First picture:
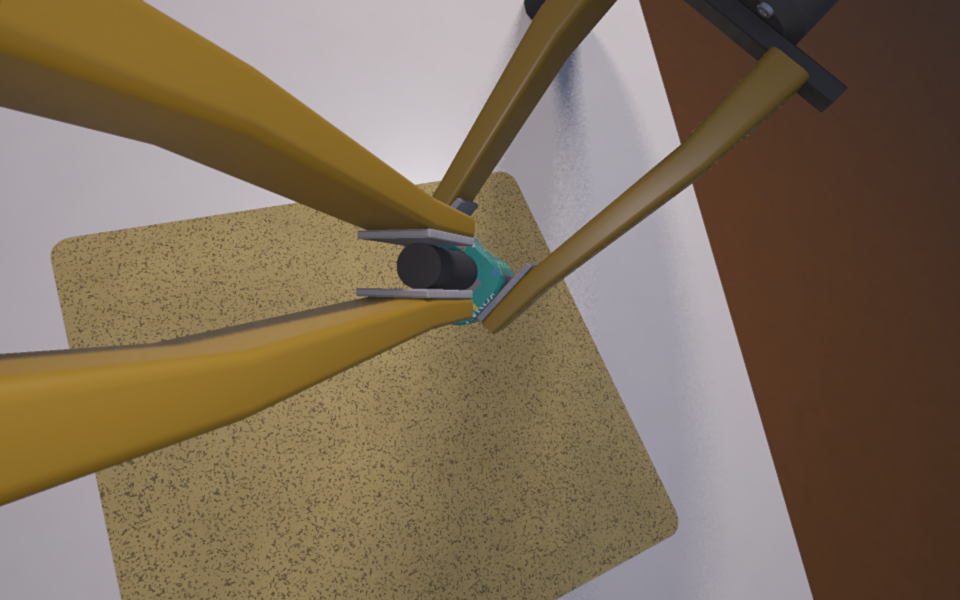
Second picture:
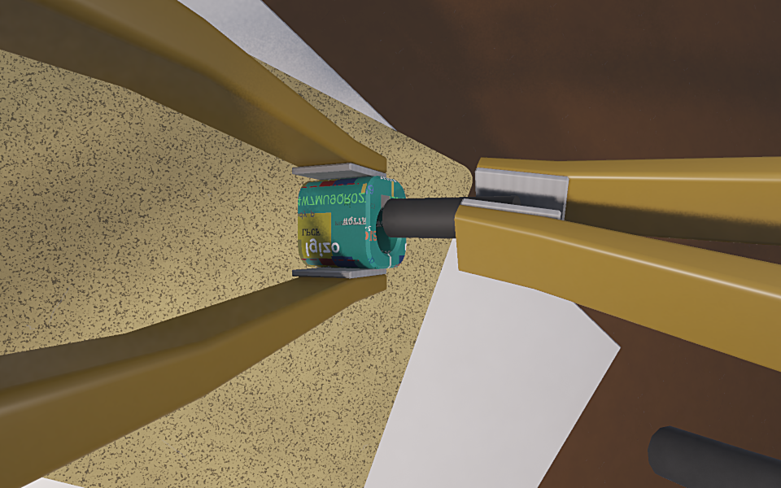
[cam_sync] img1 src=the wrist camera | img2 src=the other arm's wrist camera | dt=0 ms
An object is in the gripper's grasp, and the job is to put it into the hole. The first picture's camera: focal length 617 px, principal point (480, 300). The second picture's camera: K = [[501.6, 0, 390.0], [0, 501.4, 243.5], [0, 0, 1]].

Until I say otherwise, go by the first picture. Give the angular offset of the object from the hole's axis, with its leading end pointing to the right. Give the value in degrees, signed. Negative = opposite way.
1
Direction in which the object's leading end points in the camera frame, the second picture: [-0.88, -0.02, 0.48]
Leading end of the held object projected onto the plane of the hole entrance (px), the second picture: (384, 218)
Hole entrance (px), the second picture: (389, 230)
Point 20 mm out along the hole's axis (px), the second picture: (446, 229)
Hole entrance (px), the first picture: (446, 271)
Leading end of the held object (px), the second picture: (391, 218)
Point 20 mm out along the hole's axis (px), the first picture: (428, 269)
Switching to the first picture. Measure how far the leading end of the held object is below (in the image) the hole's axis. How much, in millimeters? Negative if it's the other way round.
0.2
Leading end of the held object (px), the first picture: (459, 271)
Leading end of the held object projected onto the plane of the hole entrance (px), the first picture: (461, 272)
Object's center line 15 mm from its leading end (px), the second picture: (435, 218)
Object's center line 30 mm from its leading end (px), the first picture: (430, 267)
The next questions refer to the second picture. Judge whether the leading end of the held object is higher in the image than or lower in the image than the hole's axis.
Higher
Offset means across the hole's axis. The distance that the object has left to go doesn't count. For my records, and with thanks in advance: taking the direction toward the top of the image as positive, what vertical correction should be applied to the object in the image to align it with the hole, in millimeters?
-3.9 mm
